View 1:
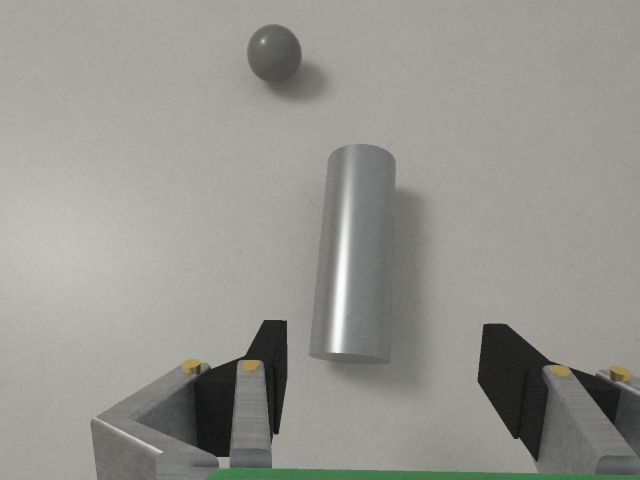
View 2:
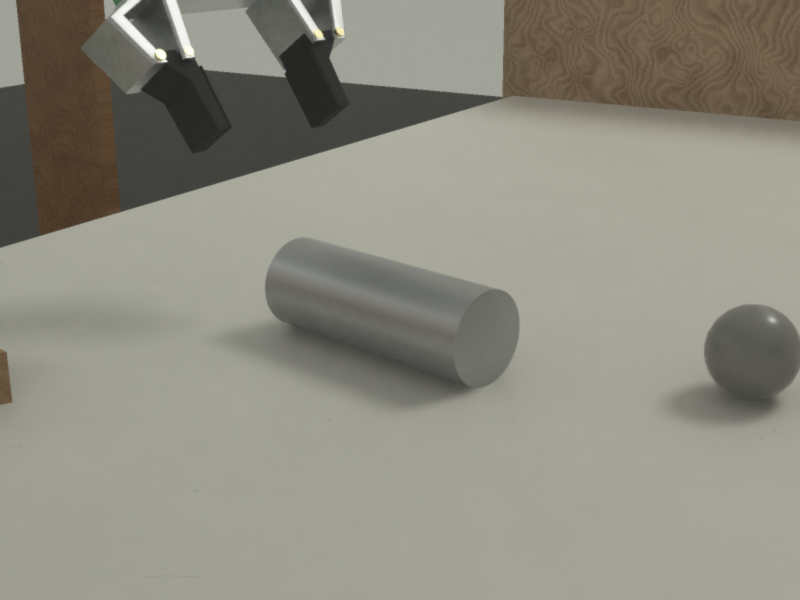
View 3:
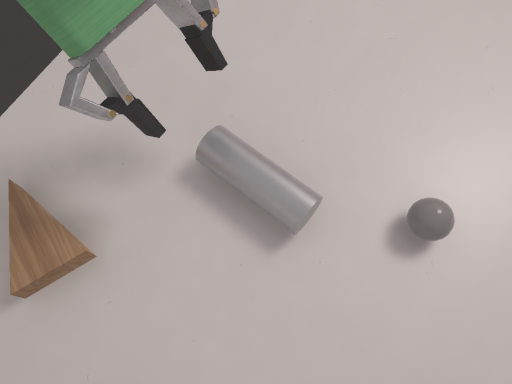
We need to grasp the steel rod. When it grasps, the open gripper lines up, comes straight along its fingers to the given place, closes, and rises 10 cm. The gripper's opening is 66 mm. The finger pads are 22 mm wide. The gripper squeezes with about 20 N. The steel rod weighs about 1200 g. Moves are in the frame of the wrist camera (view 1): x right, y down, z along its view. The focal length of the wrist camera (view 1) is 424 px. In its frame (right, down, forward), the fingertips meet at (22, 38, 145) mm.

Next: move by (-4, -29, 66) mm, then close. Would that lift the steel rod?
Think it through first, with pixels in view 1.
Open fingertips: (290, 256) and (422, 258)
Their height above the table: 43 mm
Way in: clear.
The fingers overlap it by 6 mm from their tips.
They meet a corner or a slope.
That's too steep for friction to hold.
Answer: No.
